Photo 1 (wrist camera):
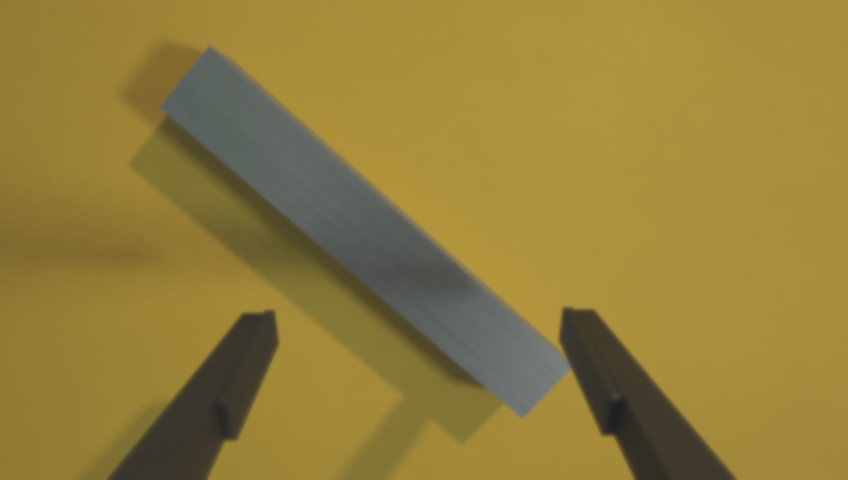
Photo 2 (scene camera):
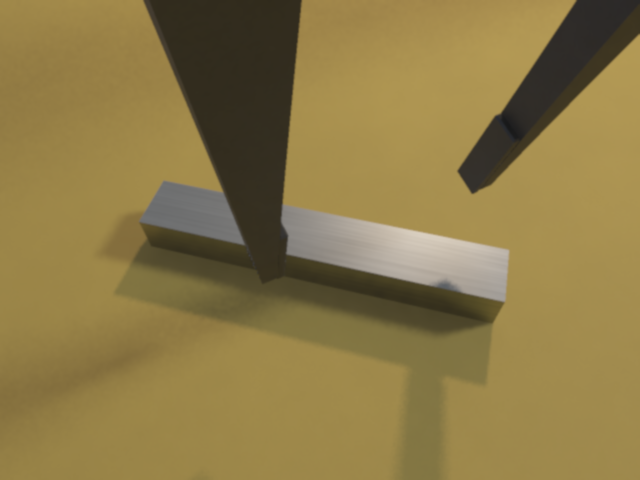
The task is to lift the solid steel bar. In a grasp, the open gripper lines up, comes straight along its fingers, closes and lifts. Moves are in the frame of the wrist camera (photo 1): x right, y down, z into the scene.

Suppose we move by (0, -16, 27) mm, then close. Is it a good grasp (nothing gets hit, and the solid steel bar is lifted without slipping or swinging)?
Yes
